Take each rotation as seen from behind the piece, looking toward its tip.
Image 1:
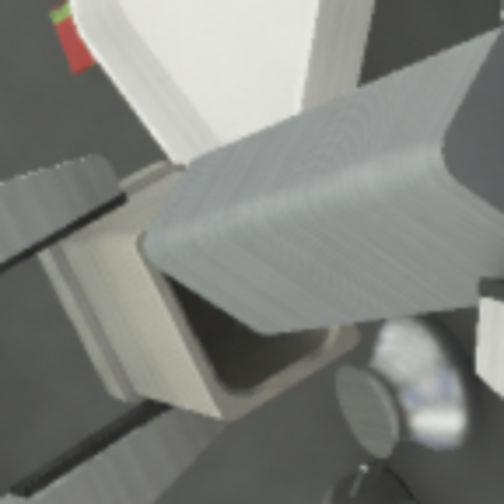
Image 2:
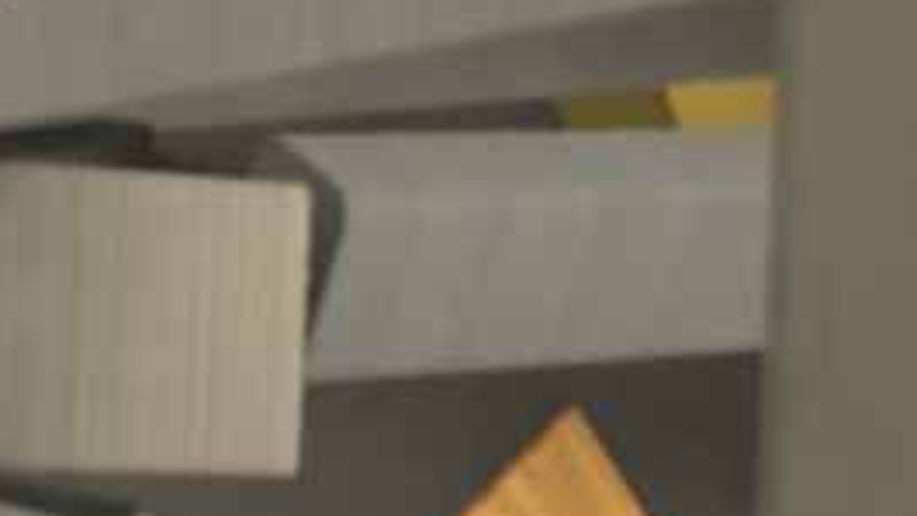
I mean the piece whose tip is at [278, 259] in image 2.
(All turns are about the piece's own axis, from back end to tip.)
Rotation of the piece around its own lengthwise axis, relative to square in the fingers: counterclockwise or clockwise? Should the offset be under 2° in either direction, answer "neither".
clockwise

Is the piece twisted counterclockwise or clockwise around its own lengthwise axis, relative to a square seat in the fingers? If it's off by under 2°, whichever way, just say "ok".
clockwise
